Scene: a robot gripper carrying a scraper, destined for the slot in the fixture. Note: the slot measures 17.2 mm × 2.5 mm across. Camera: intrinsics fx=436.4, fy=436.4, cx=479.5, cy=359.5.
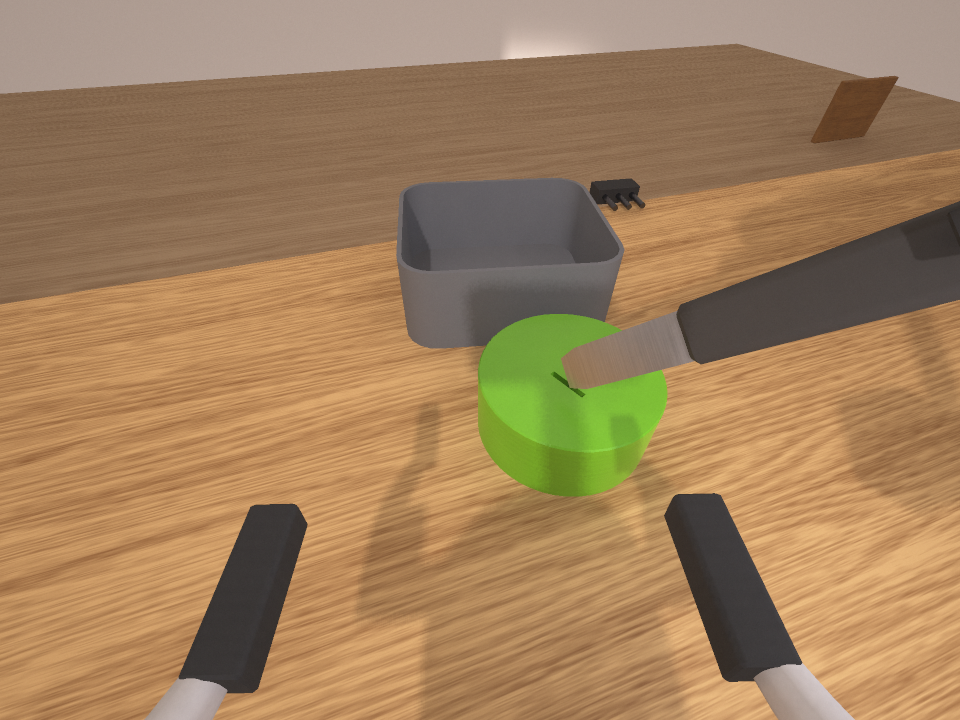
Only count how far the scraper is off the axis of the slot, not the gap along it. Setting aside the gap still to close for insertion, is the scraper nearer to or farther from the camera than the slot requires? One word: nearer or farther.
nearer
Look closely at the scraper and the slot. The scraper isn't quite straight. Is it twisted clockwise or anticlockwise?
clockwise
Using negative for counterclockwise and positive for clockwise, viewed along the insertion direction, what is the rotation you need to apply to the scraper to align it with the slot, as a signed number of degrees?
-12°
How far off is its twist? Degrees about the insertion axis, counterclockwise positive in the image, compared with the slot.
-12
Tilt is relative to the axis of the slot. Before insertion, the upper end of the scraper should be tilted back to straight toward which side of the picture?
Left
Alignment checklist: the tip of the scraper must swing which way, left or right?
right
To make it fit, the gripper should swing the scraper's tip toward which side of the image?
Right
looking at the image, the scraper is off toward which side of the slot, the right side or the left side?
the left side
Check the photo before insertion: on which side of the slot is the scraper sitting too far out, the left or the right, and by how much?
The left, 2 mm
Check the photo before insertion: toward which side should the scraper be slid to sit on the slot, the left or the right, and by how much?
The right, 2 mm
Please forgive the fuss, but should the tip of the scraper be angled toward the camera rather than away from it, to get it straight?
Yes
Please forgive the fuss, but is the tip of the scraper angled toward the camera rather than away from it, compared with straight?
No
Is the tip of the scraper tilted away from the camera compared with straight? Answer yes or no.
yes
